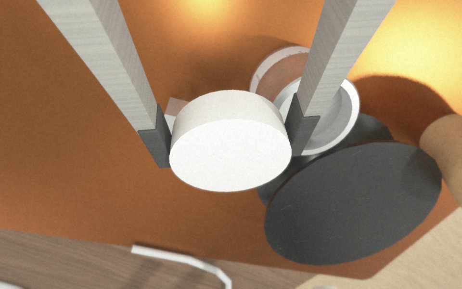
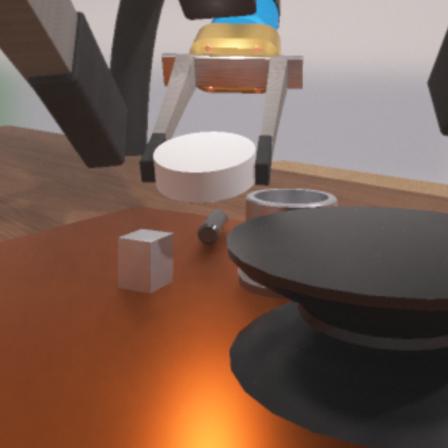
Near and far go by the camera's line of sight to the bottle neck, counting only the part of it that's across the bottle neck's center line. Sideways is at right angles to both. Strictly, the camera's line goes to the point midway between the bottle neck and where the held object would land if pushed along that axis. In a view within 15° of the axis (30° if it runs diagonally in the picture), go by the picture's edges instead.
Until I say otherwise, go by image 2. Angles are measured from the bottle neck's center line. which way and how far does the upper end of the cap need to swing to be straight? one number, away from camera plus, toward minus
+17°
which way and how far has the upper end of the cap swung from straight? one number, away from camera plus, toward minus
-17°
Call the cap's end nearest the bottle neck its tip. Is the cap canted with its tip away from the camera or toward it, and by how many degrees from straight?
Tip away from the camera, 17°
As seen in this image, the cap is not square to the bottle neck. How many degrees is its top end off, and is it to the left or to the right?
3 degrees, to the left
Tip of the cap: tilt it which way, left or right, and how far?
3° to the left
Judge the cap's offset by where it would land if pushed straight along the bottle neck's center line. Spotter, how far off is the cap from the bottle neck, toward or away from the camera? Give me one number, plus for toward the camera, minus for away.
-3.6 mm
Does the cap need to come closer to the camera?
Yes.
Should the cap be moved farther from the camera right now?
No
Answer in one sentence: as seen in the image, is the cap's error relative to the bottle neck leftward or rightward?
Its error is leftward.
